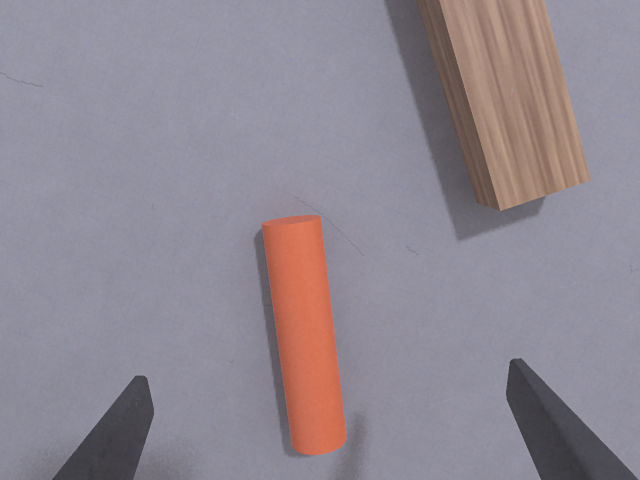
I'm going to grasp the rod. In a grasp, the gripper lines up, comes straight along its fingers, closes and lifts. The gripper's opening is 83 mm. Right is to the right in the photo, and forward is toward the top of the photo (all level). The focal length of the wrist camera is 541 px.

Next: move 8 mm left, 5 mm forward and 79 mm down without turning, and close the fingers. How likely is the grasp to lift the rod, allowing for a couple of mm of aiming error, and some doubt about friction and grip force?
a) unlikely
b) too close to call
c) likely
b
